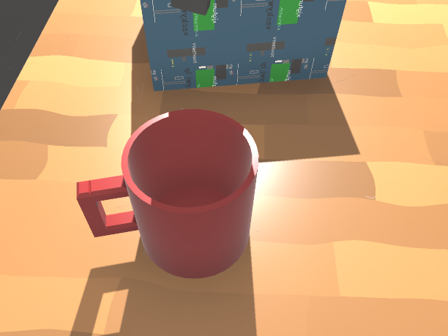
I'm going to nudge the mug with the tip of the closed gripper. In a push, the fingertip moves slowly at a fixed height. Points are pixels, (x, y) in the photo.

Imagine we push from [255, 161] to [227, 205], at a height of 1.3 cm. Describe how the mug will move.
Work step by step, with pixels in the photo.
In the photo, it goes mostly down.
The center of mass is at [183, 204]. Projected to the push's height, it's at [185, 219].
The push's line passes right of the center of mass.
Pushing down, right of the center of mass, turns it clockwise.
Answer: It slides, and turns clockwise by about 20° (seen from above).
